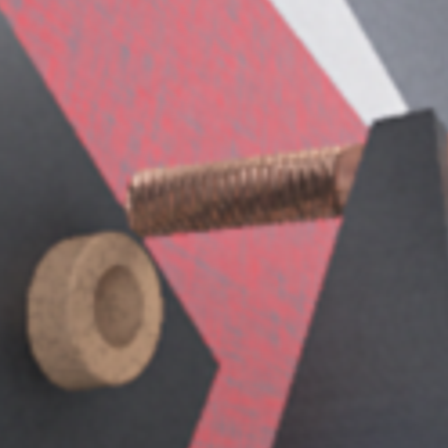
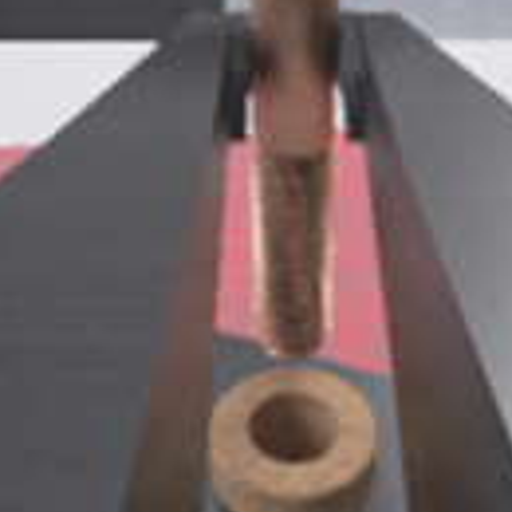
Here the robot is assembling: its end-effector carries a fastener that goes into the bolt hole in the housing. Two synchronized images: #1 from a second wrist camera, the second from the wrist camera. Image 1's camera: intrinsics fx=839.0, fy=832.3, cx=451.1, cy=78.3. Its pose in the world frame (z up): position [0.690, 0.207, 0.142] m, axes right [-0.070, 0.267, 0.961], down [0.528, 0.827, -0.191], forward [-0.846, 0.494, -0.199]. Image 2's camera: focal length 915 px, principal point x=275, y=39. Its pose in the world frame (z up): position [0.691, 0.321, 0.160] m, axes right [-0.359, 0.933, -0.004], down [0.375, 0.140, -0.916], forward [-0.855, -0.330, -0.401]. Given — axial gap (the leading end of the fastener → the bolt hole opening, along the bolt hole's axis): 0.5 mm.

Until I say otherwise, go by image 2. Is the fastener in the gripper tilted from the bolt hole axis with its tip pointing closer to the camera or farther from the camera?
farther
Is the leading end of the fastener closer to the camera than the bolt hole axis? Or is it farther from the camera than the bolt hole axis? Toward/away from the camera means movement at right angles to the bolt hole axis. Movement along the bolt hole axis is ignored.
farther
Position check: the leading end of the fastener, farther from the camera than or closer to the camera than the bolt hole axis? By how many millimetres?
18 mm farther
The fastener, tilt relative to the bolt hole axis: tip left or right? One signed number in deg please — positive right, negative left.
-0.4
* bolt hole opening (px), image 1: x=119, y=306
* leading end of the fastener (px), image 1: x=144, y=204
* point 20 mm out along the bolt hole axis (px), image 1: x=235, y=288
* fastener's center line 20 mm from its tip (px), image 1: x=251, y=192
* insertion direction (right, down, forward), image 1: [-0.96, 0.19, 0.20]
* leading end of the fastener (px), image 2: x=291, y=333
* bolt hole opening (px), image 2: x=293, y=426
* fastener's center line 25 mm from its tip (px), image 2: x=293, y=206
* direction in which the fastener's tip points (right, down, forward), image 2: [0.00, 0.89, 0.46]
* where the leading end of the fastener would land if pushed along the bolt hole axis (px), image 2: x=291, y=335
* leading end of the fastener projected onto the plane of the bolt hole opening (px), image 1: x=142, y=204
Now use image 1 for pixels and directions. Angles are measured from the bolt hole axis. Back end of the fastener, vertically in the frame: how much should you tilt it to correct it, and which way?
3.5°, up
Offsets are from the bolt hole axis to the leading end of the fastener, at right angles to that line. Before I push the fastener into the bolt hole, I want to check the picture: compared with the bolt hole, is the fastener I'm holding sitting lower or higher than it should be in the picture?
higher
